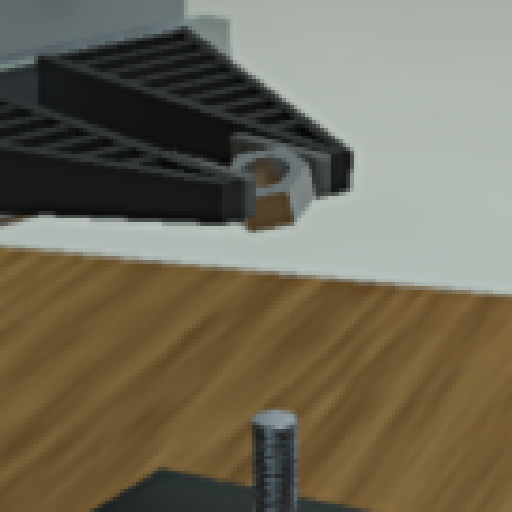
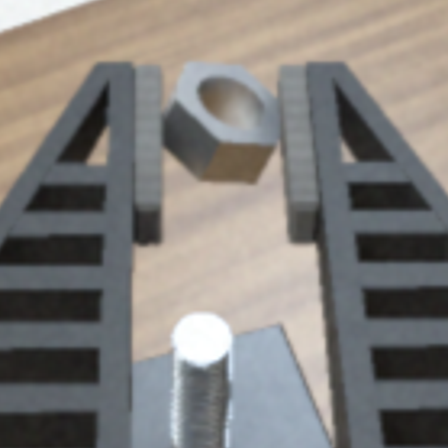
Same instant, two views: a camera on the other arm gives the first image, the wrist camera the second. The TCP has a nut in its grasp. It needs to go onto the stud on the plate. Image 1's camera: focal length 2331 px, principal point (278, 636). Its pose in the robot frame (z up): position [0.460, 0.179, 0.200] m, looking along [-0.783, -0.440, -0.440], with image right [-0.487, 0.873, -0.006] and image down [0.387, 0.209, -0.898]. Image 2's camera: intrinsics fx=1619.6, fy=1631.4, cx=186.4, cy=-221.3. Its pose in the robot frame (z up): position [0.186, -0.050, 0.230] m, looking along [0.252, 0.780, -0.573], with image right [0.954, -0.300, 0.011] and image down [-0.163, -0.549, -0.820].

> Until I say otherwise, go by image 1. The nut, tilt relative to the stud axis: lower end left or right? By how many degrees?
Right, 11°

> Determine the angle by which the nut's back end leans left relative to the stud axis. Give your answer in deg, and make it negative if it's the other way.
11

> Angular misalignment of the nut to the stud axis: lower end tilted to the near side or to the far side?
Far side

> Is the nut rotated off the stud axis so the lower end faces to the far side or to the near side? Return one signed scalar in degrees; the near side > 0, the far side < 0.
-19
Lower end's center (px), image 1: (271, 207)
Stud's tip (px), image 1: (274, 418)
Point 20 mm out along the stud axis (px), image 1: (273, 265)
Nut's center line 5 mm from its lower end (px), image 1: (263, 173)
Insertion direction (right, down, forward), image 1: [0.01, 0.90, 0.44]
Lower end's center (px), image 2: (209, 144)
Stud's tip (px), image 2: (202, 338)
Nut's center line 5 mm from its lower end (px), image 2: (231, 102)
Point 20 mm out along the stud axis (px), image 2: (206, 199)
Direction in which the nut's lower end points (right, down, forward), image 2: [-0.37, 0.81, 0.45]
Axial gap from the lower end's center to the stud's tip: 27.3 mm
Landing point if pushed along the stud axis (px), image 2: (204, 338)
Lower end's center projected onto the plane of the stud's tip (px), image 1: (273, 418)
